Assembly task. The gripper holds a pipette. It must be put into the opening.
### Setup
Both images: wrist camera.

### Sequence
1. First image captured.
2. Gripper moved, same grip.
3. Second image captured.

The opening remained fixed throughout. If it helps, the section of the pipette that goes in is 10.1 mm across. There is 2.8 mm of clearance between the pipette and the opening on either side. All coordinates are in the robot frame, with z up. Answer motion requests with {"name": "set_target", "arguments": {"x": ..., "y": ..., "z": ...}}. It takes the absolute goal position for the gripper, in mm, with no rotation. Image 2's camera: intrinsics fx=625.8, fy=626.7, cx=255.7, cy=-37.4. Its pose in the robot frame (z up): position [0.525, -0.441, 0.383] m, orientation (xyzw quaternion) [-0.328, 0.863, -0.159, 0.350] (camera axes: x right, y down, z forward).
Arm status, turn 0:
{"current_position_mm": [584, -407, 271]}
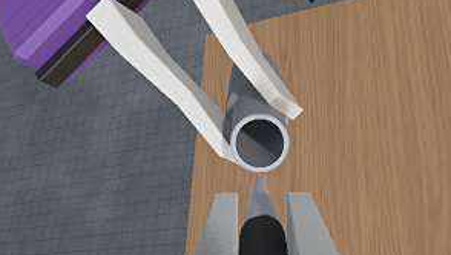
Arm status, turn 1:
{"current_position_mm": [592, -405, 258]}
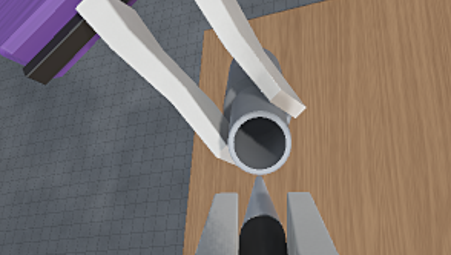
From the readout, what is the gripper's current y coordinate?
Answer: -405
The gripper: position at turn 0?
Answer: [584, -407, 271]
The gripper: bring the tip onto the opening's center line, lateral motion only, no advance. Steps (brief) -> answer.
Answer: Now at [592, -405, 258]
Move by [3, -6, 4]
x: 592 + 3 = 595
y: -405 - 6 = -411
z: 258 + 4 = 262
Answer: {"name": "set_target", "arguments": {"x": 595, "y": -411, "z": 262}}
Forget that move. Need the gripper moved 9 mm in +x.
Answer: {"name": "set_target", "arguments": {"x": 601, "y": -405, "z": 258}}
